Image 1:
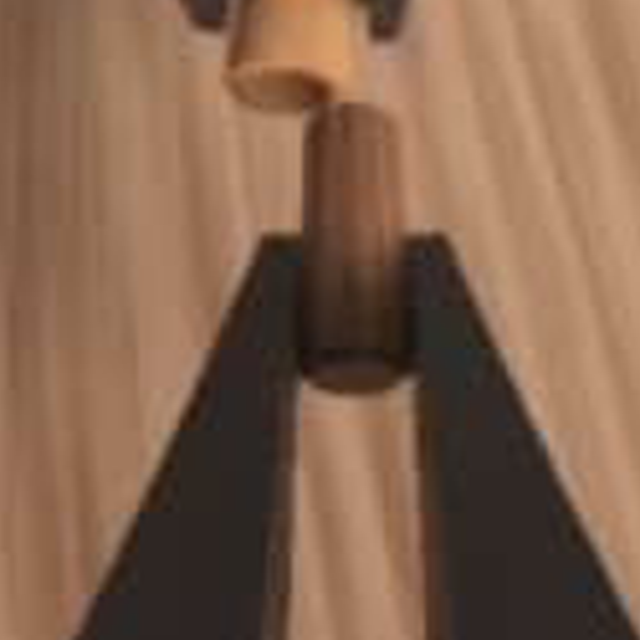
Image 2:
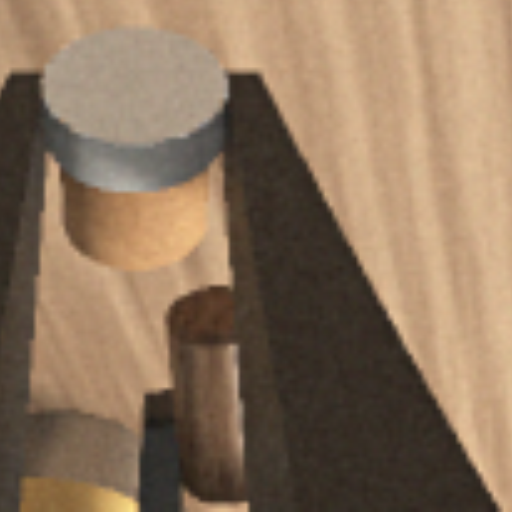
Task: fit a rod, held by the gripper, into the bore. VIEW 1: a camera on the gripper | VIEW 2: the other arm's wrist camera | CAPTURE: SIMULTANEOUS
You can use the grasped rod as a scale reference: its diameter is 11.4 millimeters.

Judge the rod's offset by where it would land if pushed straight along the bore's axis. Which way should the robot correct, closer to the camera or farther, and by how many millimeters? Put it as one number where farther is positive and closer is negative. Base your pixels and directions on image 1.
+8.8 mm
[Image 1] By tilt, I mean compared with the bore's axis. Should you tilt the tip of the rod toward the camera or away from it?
toward
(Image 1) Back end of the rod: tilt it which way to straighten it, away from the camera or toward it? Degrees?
Away from the camera, 12°
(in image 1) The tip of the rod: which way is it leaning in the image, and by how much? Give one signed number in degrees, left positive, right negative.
3°
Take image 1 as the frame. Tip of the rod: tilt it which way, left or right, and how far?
3° to the right
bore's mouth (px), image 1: (286,92)
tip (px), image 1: (352,124)
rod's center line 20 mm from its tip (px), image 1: (353,266)
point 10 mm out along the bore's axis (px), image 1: (278,162)
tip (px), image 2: (215,309)
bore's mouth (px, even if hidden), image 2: (134,221)
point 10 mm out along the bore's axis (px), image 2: (134,269)
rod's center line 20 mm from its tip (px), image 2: (222,415)
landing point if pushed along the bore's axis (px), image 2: (218,271)
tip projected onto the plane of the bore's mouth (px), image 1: (357,67)
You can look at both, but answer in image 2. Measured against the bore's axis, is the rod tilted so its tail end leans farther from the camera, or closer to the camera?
closer
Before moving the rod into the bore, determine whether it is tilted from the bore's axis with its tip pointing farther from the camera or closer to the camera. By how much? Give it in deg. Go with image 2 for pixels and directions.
12° farther
